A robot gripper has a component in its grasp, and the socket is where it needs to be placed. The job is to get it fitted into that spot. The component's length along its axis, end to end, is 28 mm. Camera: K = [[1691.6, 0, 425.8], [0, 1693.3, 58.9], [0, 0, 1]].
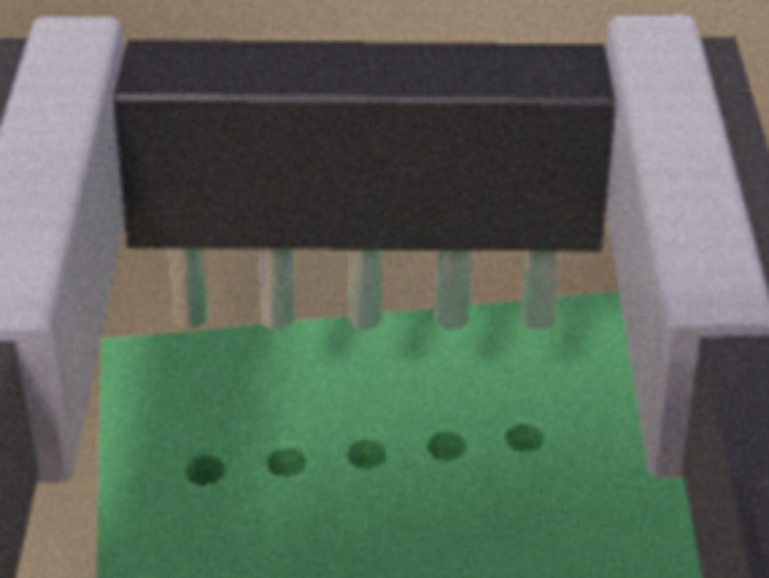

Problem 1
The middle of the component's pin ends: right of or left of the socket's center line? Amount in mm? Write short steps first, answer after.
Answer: Bottom at (365, 318), socket at (366, 450)
Gap along the axis ≈ 19.2 mm
Pushed straight in, it lands at (367, 460)
Its miss has a component of 1.0 px right
Scale that way ≈ 10.11 px/mm
Offset = 1.0 / 10.11 = 0.1 mm
Answer: Right, 0.1 mm

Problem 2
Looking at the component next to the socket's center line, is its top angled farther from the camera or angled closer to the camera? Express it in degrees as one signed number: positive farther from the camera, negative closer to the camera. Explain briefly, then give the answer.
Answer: If it were straight, the component would be seen about 46° from end-on
It's seen about 48° from end-on
Its top leans 48 - 46 = 2° farther from the camera, so its bottom points closer to the camera
Answer: 2

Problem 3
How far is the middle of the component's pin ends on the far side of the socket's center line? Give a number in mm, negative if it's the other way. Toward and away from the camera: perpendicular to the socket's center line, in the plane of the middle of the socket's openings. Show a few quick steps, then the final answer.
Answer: Bottom at (365, 318), socket at (366, 450)
Gap along the axis ≈ 19.2 mm
Pushed straight in, it lands at (367, 460)
Its miss has a component of 10.2 px closer to the camera
Scale that way ≈ 7.72 px/mm
Offset = 10.2 / 7.72 = 1.3 mm
Answer: -1.3

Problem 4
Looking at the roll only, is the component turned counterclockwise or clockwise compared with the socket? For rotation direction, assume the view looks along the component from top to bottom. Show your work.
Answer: Across its bottom, its midline runs from (174, 317) to (554, 319)
Matched to the socket, that would run from (173, 333) to (551, 303)
So it's rolled about 7° clockwise
Answer: Clockwise
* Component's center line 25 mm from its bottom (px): (366, 93)
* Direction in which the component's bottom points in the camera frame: [-0.02, 0.84, 0.54]
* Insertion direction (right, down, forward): [-0.01, 0.82, 0.57]
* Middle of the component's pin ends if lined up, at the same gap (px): (364, 308)
